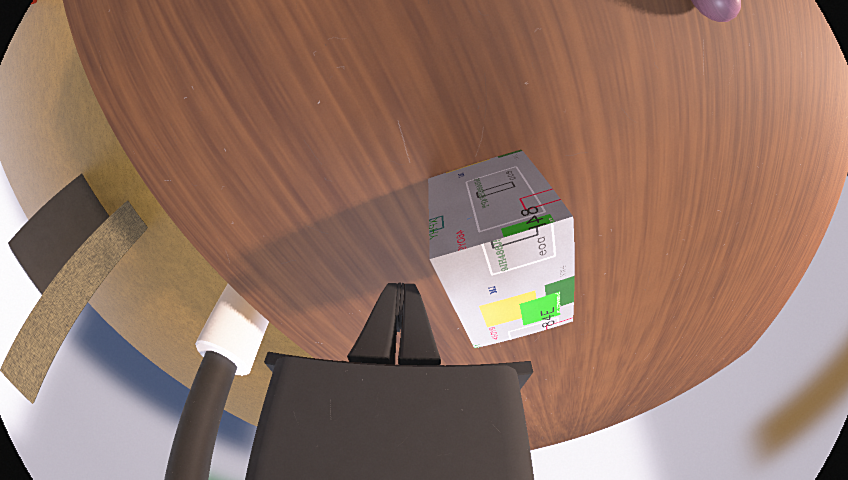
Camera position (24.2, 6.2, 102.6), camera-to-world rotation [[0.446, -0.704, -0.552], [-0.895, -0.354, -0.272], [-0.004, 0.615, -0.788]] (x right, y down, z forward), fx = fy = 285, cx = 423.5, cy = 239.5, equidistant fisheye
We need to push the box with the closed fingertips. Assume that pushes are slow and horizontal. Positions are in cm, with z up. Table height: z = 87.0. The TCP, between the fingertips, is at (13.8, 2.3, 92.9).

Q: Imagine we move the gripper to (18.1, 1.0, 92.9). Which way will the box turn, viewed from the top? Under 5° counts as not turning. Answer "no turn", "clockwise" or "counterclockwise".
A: clockwise

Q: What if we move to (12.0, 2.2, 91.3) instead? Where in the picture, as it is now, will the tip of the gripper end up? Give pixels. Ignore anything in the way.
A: (392, 290)

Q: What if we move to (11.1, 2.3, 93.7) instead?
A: (382, 330)
